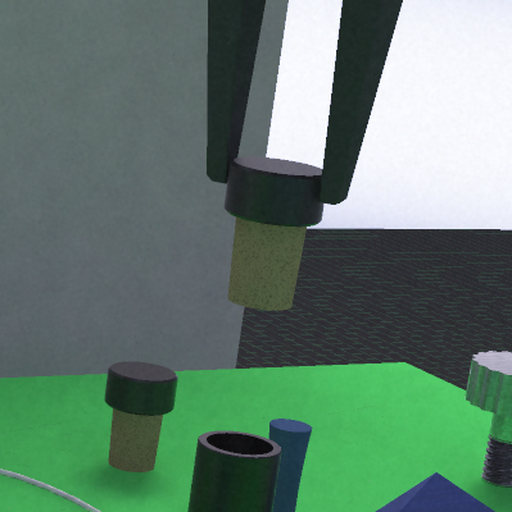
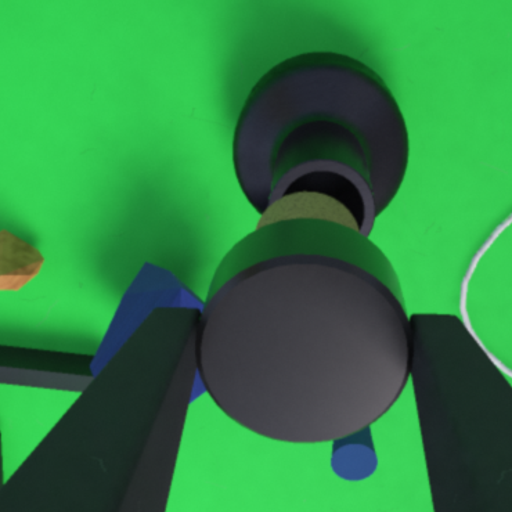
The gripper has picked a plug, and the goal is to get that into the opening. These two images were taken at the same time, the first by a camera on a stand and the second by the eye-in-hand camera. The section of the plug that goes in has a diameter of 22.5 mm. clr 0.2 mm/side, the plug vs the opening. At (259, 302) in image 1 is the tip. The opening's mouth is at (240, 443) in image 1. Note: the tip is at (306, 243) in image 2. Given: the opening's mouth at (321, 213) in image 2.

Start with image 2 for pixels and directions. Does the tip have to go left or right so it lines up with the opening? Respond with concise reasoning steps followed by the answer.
Tip at (306, 243), opening at (321, 213)
Gap along the axis ≈ 52.3 mm
Pushed straight in, it lands at (308, 168)
Its miss has a component of 12.8 px left
Scale that way ≈ 3.83 px/mm
Offset = 12.8 / 3.83 = 3.3 mm
Answer: Right
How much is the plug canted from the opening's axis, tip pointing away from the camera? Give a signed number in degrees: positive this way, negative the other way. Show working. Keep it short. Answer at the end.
Tip at (306, 243)
30 mm back along its center line: (305, 313)
If it were straight, that would be at (305, 313)
The difference has a component of 0.0 px towards the camera
At about 5.59 px/mm, that's 0.0 / 5.59 = 0.0 mm
Its back end leans asin(0.0 / 30) = 0° that way
Answer: 0
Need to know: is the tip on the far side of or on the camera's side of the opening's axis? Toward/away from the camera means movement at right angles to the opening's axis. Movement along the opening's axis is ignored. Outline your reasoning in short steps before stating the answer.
Image 2: tip at (306, 243), opening at (321, 213)
Image 1: tip at (259, 302), opening at (240, 443)
Let g be the gap along the axis, d the offset away from image 2's camera, and s the offset to the right in image 2
s ≈ -3.4 mm
In image 2 it looks 5.8 mm out along the axis: 0.33 g + 0.94 d + 0.02 s = 5.8
In image 1 it looks 46.3 mm out along the axis: 0.96 g + 0.28 d + 0.09 s = 46.3
Solving: g = 52.1 mm, d = -12.0 mm
Answer: Camera's side
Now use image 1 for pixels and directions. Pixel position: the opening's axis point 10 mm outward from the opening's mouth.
(244, 415)
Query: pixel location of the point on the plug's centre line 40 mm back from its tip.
(277, 179)
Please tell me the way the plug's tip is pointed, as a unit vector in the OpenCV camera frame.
[-0.12, 0.94, 0.33]
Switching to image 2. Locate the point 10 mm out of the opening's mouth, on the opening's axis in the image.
(322, 226)
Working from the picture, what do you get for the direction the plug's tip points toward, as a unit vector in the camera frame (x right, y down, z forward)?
[0.03, -0.49, 0.87]
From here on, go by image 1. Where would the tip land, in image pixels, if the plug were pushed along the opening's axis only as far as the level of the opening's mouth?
(237, 454)
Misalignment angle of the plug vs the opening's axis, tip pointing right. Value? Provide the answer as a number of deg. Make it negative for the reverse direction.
0
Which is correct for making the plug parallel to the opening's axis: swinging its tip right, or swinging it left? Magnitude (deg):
0 degrees
